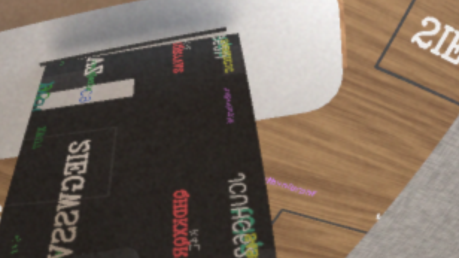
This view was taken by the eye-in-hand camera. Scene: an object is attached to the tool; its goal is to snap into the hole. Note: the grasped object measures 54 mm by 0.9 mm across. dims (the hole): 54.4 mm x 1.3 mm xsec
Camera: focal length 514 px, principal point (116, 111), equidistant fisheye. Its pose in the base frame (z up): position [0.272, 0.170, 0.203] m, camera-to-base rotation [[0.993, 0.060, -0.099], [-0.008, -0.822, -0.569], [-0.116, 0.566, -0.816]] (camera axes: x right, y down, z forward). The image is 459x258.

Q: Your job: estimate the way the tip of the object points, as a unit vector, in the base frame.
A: [-0.03, 0.12, -0.99]

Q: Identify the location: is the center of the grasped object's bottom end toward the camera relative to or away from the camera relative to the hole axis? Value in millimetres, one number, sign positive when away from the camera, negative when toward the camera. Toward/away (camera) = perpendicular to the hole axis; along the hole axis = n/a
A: -1.6

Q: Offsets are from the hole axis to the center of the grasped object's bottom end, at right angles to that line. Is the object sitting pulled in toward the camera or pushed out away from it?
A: Pulled in toward the camera, 1.6 mm.

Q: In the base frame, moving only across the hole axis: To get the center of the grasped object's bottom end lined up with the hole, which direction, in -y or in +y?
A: -y

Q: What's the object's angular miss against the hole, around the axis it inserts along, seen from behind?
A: 2 degrees clockwise

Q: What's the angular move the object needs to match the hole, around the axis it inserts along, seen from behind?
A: 2 degrees counterclockwise

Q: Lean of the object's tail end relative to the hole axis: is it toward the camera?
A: no

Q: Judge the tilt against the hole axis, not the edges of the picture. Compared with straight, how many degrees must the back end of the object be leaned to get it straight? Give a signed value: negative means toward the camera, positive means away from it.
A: -6°

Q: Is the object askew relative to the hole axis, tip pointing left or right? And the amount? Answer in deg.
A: left, 3°

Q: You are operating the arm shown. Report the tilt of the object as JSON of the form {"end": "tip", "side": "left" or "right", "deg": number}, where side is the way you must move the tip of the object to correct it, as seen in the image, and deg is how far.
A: {"end": "tip", "side": "right", "deg": 3}

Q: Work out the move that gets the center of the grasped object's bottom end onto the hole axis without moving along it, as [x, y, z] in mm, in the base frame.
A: [-3.0, -1.2, 0.0]

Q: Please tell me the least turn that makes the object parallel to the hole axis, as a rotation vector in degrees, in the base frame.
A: [-7, -2, 0]
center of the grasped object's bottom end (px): (139, 49)
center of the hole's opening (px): (129, 46)
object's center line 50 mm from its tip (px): (127, 194)
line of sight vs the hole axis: 28°
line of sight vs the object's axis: 35°
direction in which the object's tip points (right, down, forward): [0.08, -0.66, 0.75]
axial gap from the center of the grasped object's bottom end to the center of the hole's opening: 3.5 mm
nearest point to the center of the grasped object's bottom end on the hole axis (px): (128, 52)
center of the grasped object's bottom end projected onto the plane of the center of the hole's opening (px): (140, 43)
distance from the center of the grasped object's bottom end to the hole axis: 3.2 mm
